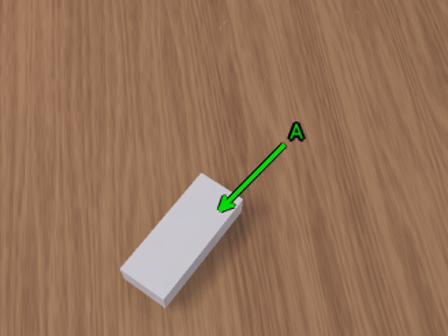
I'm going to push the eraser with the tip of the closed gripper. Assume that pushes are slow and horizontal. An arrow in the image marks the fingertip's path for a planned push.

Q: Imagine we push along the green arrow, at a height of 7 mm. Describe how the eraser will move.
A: It slides along with almost no turn.
